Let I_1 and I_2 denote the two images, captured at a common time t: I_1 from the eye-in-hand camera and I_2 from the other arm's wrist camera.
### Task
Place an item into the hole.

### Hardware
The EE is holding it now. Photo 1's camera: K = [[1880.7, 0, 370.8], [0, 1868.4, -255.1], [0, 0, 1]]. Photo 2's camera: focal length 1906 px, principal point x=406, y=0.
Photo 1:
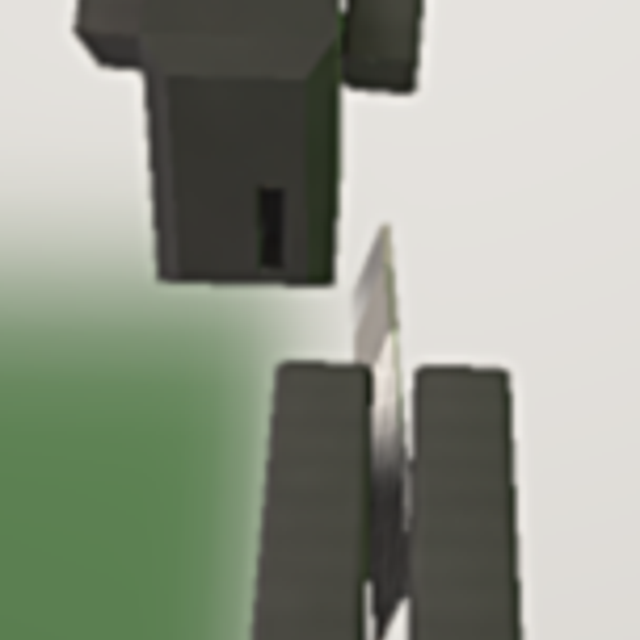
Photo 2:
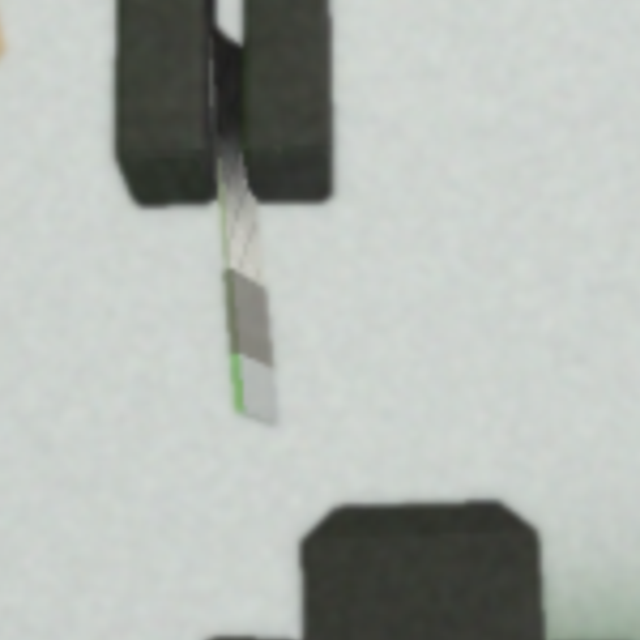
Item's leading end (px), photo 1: x=370, y=260
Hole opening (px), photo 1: x=271, y=231
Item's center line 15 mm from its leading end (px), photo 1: x=382, y=424
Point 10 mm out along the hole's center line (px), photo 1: x=262, y=328
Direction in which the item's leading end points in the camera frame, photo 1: [-0.05, -0.52, 0.85]
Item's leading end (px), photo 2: x=257, y=419
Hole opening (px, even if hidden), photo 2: x=374, y=528
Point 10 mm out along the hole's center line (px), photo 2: x=369, y=387
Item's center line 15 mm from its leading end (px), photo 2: x=239, y=212
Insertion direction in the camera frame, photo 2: [0.04, 0.93, -0.36]
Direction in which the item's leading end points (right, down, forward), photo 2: [0.12, 0.93, -0.35]
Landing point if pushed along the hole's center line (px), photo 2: x=258, y=525
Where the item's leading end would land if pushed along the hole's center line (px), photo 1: x=373, y=191
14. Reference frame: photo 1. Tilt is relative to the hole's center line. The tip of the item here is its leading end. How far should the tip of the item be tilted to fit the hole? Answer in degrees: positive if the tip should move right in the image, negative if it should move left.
+4.6°
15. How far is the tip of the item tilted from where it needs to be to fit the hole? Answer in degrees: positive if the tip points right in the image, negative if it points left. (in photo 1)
-4.6°
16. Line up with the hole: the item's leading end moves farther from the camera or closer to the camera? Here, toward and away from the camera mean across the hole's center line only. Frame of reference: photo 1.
Farther
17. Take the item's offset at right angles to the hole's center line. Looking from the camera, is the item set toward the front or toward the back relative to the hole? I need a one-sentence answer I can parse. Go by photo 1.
It is set toward the front.
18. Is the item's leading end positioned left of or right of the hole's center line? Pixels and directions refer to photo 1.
Right
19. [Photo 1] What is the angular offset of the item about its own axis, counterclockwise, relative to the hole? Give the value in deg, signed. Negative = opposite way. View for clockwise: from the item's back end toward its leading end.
-16.1
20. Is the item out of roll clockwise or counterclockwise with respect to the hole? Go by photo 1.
Clockwise
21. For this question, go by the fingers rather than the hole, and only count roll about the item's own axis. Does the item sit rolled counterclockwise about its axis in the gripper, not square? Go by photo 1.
No
